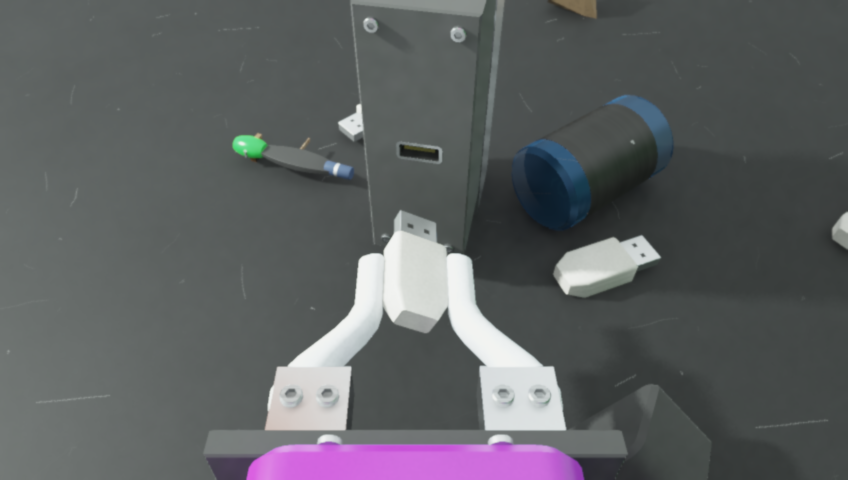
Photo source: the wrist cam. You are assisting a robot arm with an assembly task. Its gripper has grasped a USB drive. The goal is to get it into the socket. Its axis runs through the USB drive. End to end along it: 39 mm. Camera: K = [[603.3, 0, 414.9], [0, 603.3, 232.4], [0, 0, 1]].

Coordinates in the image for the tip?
(415, 221)

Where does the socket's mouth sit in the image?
(419, 152)

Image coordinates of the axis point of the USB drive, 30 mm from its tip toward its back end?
(415, 295)

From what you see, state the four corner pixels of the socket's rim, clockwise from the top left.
(399, 143), (439, 149), (439, 161), (399, 156)

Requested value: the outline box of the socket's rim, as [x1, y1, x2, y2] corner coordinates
[399, 143, 439, 161]

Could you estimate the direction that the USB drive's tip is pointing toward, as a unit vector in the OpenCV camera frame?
[0.00, -0.68, 0.73]

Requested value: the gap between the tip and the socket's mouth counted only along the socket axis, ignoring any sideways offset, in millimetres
16.9 mm

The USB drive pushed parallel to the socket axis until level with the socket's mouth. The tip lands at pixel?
(426, 183)

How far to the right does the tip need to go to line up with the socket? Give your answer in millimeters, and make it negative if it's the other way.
-5.2

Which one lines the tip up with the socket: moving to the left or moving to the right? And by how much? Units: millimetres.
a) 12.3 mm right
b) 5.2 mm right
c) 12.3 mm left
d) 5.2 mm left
d

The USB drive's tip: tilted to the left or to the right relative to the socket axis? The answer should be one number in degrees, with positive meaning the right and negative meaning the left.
-11

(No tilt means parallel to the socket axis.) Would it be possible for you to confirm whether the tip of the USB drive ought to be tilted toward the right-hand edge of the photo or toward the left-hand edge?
It ought to be tilted toward the right-hand edge.

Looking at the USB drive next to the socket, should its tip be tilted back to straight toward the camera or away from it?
Its tip should be tilted back toward the camera.

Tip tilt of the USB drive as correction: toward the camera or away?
As correction, the tip should be tilted 9° toward the camera.

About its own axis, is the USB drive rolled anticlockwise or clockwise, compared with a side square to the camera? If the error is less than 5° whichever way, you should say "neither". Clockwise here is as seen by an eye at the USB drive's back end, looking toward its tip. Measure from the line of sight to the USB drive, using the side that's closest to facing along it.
clockwise

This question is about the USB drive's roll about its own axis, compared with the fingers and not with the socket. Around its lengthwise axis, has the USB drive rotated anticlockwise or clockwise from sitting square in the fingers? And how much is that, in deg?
clockwise, 26°

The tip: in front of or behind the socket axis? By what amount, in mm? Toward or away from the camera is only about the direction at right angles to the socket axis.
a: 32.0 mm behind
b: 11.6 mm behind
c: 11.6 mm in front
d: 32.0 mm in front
b

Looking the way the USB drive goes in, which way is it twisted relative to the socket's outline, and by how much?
Clockwise, 26°

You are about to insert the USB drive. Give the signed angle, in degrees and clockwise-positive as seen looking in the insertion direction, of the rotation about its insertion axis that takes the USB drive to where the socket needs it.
-26°
